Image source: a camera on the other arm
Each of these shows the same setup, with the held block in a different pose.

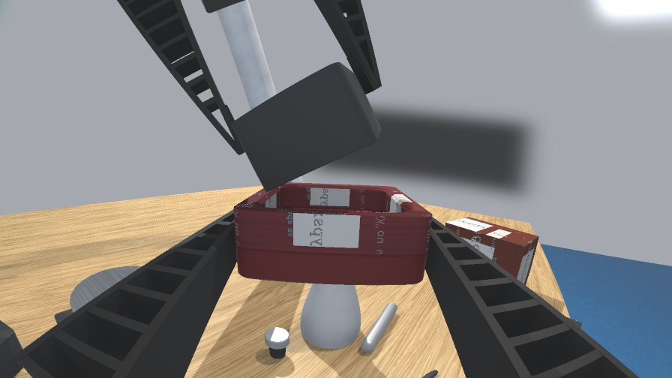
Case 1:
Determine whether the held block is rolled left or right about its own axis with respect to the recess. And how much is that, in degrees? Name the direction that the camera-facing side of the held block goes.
Left, 13 degrees
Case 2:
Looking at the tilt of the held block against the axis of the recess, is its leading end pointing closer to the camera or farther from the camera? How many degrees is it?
Farther, 4 degrees
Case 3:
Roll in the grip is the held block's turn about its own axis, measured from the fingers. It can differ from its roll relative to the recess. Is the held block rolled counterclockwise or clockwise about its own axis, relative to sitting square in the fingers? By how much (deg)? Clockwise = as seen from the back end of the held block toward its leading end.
Clockwise, 30 degrees
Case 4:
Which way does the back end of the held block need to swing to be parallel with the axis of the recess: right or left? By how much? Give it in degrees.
Right, 28 degrees
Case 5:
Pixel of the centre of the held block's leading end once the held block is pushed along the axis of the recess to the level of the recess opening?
[328, 193]
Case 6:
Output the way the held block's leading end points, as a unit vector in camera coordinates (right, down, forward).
[0.44, 0.88, 0.20]

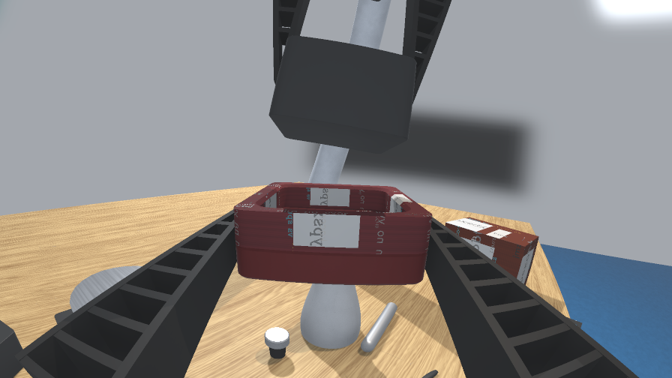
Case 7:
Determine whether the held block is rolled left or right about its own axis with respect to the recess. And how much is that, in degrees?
Right, 2 degrees
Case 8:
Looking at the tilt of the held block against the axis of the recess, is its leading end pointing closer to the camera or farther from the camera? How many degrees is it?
Closer, 9 degrees
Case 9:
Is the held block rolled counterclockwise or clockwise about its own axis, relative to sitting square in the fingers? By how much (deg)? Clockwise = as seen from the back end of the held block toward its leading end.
0 degrees
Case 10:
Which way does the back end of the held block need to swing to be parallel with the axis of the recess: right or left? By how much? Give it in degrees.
Left, 7 degrees
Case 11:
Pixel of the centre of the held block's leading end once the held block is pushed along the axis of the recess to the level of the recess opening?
[333, 196]
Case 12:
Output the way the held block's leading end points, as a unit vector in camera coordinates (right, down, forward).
[-0.17, 0.99, 0.00]

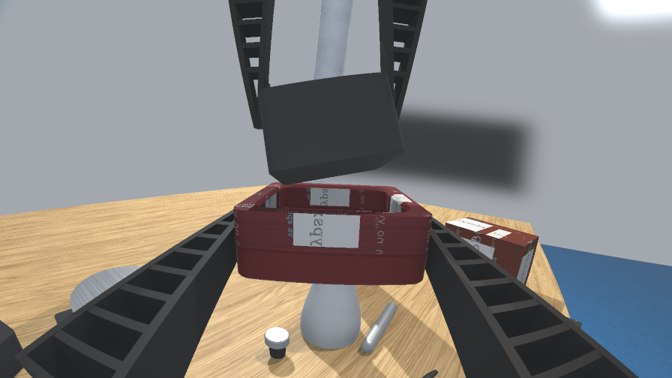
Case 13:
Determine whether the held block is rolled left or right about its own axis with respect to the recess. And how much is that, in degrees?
Right, 5 degrees
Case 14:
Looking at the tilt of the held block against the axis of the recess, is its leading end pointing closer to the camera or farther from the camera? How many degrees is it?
Closer, 13 degrees
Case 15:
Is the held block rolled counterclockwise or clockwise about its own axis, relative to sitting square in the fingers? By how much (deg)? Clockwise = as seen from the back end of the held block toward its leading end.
Clockwise, 1 degree
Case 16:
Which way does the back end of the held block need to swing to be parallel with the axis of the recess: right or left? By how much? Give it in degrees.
Right, 12 degrees
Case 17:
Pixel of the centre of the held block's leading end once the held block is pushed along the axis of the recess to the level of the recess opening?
[333, 196]
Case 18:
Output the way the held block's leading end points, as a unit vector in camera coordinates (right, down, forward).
[0.18, 0.98, -0.06]

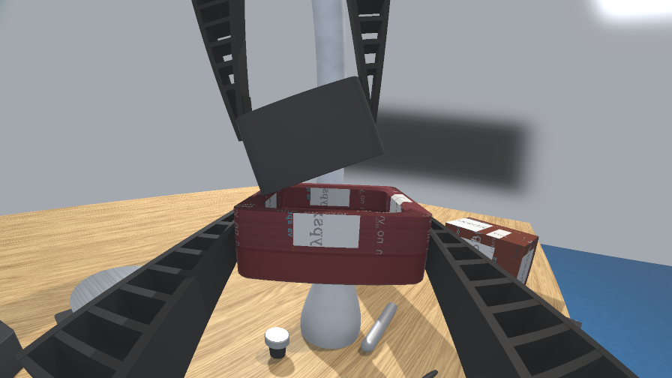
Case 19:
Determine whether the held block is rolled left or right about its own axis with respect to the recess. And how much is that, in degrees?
Right, 4 degrees
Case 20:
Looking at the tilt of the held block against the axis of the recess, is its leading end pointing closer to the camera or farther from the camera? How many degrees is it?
Closer, 1 degree
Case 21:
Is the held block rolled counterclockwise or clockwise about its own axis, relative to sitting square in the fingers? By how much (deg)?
Counterclockwise, 4 degrees
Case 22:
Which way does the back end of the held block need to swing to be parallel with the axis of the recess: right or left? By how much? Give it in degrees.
Right, 21 degrees
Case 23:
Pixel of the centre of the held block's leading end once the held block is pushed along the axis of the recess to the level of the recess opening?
[321, 193]
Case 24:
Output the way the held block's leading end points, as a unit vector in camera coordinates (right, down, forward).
[0.33, 0.93, 0.14]

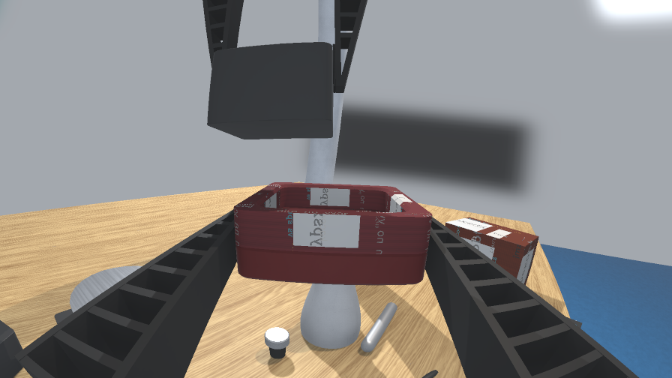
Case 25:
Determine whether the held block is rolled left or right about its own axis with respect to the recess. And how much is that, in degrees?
0 degrees
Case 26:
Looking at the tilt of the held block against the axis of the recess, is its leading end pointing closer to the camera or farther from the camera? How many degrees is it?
Closer, 7 degrees
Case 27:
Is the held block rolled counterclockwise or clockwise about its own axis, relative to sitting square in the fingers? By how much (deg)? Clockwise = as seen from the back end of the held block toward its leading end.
0 degrees
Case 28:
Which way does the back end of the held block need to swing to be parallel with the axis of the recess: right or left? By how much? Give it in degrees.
Right, 1 degree
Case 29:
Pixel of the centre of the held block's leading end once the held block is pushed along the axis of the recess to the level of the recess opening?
[276, 191]
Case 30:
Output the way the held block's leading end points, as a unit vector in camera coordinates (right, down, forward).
[0.00, 1.00, 0.05]

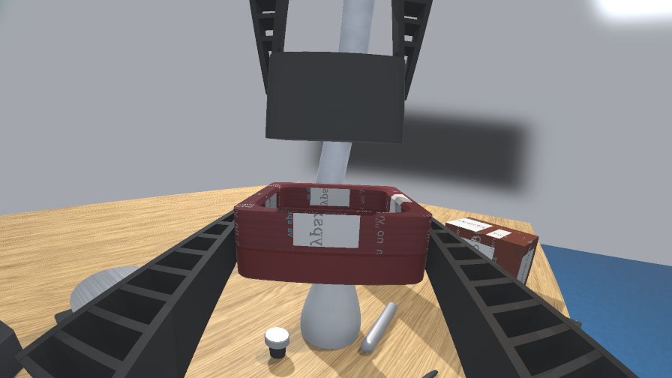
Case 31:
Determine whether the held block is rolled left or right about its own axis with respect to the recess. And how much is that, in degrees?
0 degrees
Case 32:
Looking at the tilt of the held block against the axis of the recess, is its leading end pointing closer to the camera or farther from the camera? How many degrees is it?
0 degrees
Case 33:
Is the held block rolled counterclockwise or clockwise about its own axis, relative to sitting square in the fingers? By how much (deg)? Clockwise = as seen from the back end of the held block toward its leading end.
0 degrees
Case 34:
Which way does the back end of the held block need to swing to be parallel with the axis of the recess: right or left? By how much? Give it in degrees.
0 degrees
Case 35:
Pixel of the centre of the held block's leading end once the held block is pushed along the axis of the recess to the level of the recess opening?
[332, 195]
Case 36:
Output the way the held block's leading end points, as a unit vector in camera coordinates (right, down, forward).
[-0.04, 0.99, 0.16]

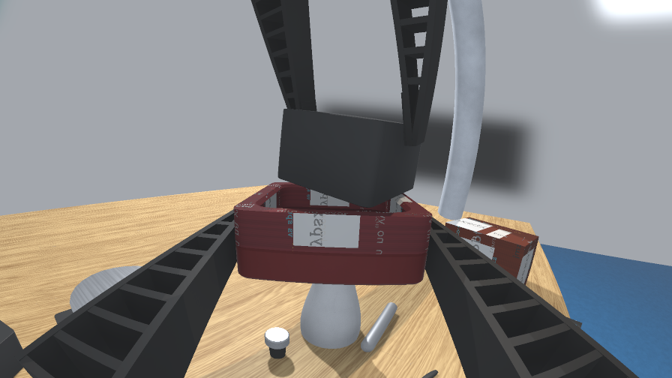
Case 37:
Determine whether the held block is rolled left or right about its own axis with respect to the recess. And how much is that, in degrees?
Left, 35 degrees
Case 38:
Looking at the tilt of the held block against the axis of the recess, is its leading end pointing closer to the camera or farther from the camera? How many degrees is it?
Farther, 7 degrees
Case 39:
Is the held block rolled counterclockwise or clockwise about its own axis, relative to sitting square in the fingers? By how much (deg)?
0 degrees
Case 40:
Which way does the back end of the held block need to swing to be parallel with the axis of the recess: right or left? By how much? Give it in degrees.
Left, 5 degrees
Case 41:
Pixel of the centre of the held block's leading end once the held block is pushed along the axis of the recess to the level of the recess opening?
[348, 192]
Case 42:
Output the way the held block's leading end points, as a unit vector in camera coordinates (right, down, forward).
[-0.12, 0.95, 0.28]

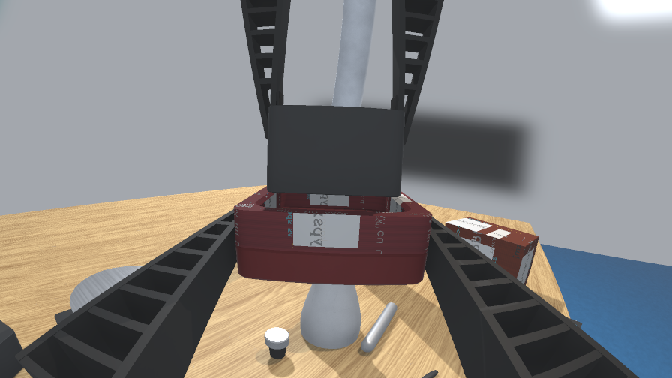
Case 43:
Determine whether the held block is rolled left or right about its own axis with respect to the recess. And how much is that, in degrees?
0 degrees
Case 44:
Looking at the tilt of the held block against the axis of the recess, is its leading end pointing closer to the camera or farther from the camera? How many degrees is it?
0 degrees
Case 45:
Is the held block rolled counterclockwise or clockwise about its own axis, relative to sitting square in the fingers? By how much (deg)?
0 degrees
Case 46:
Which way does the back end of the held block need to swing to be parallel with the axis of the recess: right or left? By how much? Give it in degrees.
0 degrees
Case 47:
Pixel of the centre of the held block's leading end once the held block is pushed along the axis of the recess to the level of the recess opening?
[333, 194]
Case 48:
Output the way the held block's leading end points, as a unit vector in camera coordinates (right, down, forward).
[-0.04, 0.99, 0.16]
